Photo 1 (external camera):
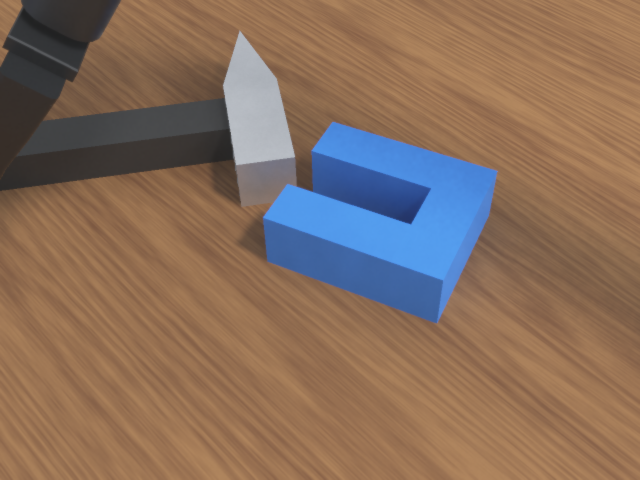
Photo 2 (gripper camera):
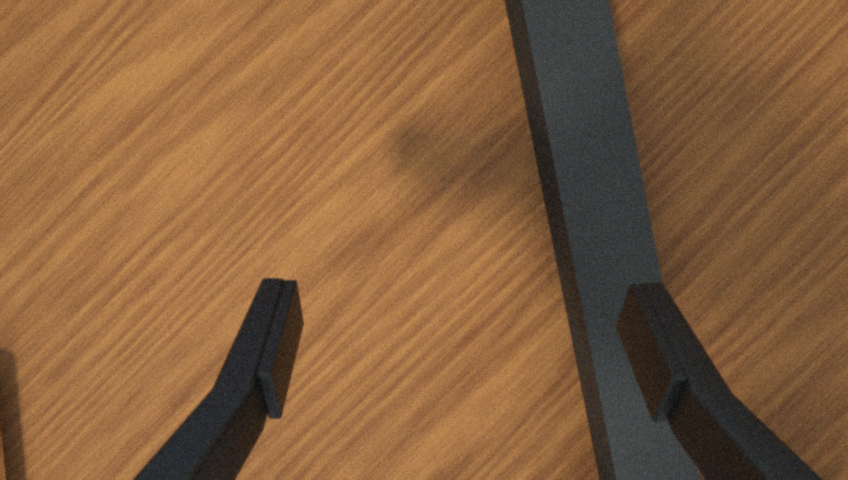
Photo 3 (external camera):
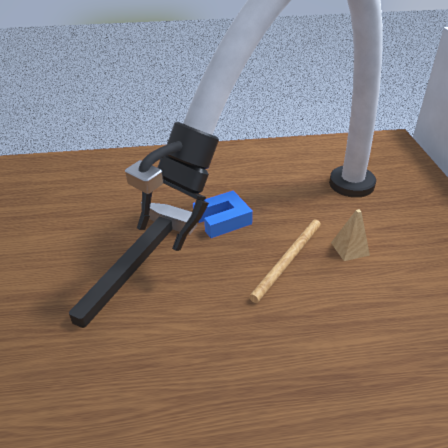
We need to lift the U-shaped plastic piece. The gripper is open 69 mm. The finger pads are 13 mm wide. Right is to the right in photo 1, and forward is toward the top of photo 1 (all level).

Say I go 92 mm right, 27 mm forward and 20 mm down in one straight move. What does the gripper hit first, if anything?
Nothing
